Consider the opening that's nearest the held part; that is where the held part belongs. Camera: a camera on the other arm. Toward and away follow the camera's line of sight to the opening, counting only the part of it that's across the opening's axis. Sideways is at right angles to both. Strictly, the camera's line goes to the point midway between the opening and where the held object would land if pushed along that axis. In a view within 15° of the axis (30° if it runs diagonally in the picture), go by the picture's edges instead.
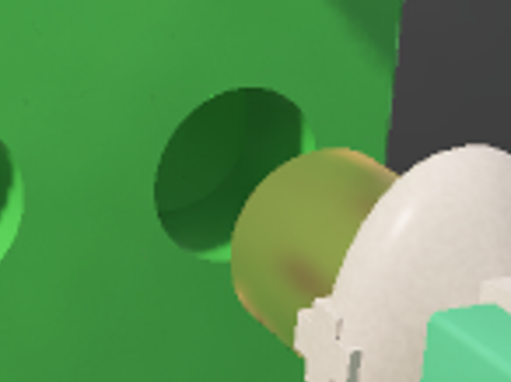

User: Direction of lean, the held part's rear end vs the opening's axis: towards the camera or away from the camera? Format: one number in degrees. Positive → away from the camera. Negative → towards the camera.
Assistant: 1
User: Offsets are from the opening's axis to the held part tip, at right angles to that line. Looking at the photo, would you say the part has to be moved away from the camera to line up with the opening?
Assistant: Yes
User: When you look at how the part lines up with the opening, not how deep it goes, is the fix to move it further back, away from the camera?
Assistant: Yes
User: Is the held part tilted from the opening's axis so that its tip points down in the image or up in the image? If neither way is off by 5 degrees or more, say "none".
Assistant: none
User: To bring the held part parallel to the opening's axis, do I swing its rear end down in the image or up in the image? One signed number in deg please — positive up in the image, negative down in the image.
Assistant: 0
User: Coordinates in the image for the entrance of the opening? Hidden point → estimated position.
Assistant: (236, 175)
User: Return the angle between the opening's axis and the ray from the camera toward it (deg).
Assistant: 38 degrees
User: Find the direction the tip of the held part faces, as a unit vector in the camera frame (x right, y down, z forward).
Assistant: [-0.37, -0.28, 0.89]
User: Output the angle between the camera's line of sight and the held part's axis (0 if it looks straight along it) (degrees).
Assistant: 42 degrees
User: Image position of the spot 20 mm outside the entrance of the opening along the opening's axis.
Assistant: (327, 239)
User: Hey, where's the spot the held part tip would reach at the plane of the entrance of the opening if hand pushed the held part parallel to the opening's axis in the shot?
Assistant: (224, 174)
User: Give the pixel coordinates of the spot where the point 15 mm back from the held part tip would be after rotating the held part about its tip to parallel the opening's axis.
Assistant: (390, 293)
